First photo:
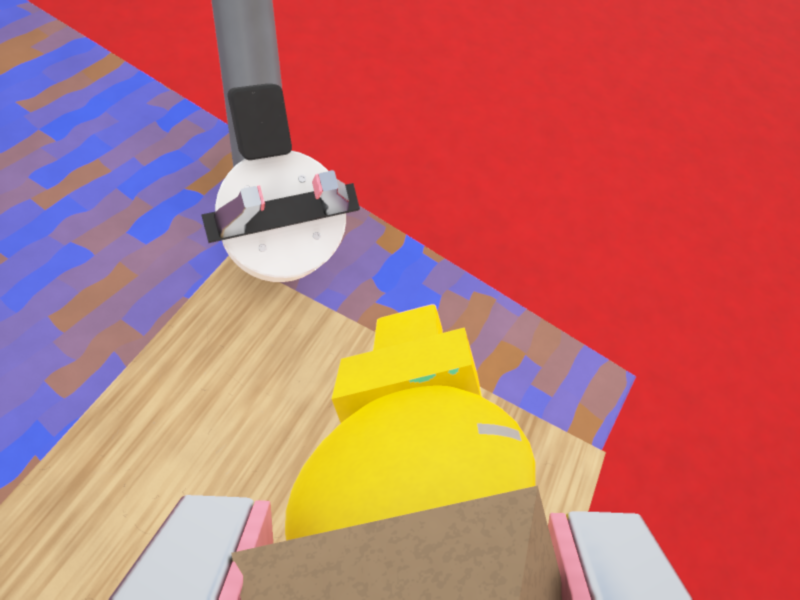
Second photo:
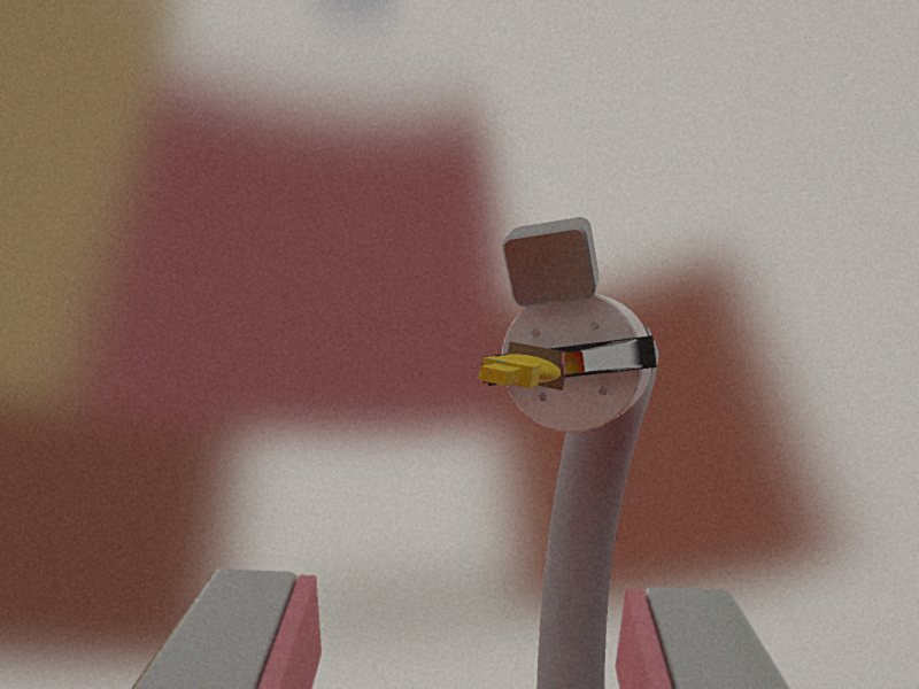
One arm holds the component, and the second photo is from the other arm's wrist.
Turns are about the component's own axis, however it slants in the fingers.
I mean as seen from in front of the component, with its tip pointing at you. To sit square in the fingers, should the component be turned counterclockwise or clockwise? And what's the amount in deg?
17.3° counterclockwise
